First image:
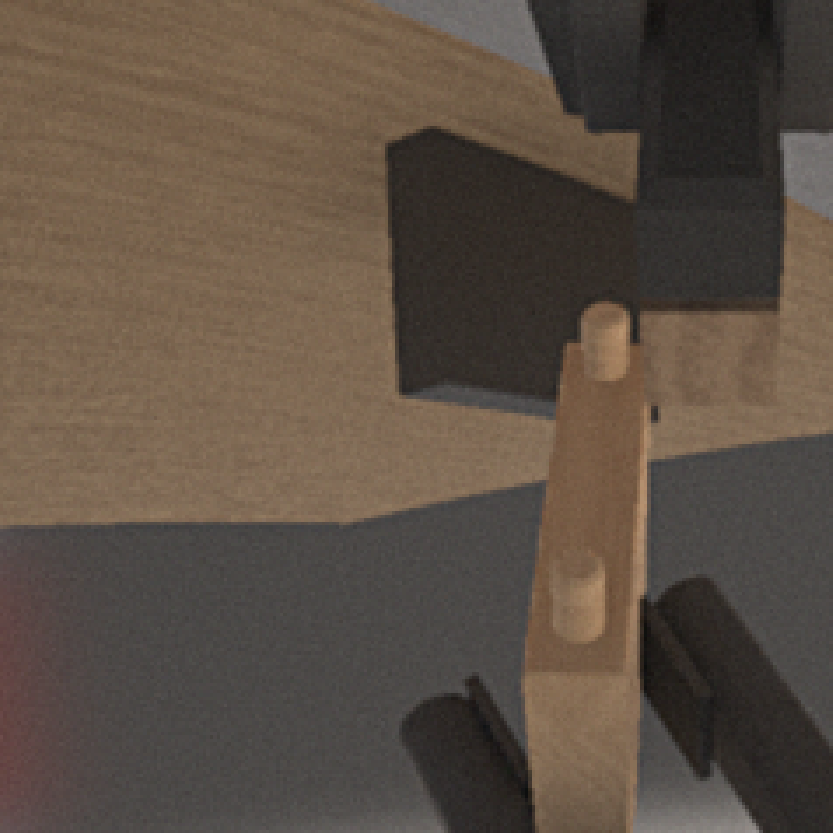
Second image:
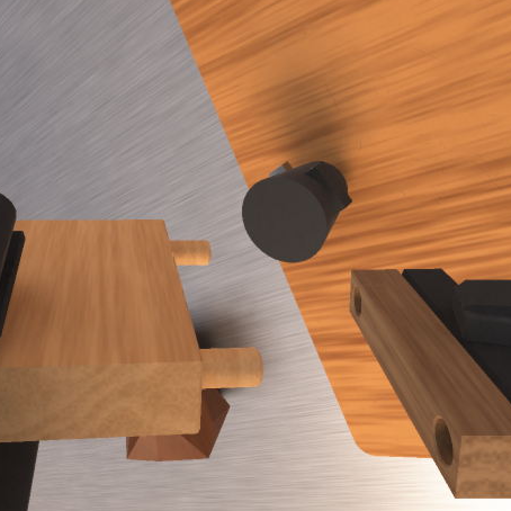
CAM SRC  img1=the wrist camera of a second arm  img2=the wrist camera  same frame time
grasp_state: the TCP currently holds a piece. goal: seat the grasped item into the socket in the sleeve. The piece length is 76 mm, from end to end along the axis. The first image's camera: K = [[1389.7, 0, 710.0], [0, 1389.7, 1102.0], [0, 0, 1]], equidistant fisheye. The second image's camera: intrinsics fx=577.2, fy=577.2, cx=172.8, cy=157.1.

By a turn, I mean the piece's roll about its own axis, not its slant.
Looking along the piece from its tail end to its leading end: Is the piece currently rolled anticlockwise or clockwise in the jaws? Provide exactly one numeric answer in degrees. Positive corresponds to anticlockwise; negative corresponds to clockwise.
30
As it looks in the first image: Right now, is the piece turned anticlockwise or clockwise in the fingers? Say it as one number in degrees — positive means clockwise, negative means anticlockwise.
30
